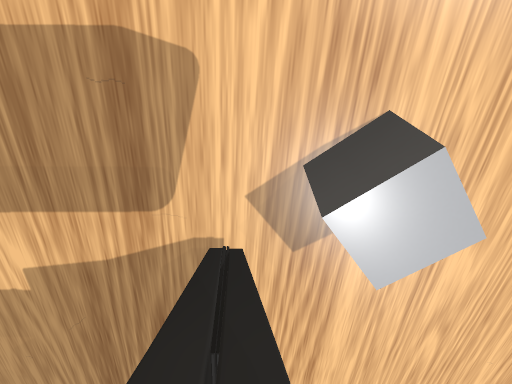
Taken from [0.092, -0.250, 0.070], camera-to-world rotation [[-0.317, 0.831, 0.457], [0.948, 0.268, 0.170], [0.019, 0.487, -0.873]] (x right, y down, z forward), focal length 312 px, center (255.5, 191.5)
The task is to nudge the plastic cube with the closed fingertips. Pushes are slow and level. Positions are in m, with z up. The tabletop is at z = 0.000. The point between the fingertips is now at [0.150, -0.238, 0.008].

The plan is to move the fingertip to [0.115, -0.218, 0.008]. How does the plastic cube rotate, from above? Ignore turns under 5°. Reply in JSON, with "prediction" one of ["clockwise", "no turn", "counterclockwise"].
{"prediction": "clockwise"}

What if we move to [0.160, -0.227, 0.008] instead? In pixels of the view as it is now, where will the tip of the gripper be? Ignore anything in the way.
[252, 304]

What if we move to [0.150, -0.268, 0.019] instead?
[85, 276]
